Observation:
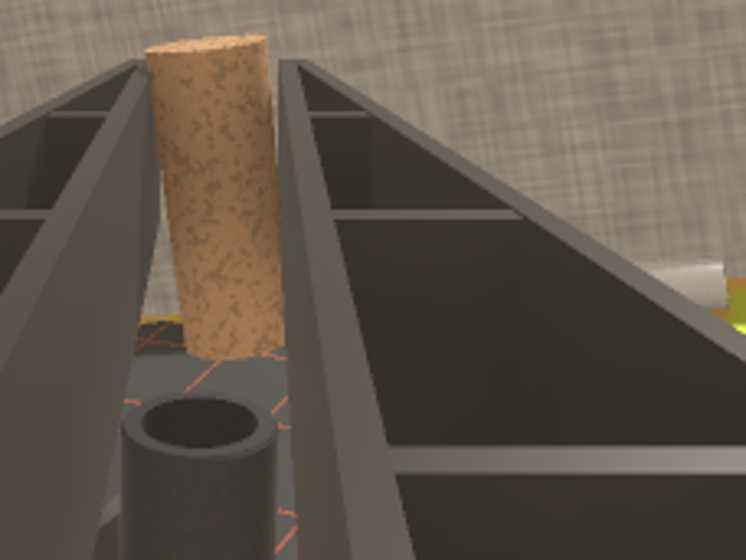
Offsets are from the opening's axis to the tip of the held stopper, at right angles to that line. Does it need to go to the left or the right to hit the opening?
left
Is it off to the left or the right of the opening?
right
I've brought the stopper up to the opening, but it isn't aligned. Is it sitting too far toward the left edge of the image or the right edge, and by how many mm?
The right edge, 4 mm
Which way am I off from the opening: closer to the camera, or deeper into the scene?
Closer to the camera.
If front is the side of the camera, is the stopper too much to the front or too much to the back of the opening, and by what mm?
Too much to the front, 6 mm.
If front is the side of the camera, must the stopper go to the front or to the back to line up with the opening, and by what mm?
To the back, 6 mm.
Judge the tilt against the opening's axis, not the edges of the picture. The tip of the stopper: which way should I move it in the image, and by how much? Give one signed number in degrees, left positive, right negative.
7°
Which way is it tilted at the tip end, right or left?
right
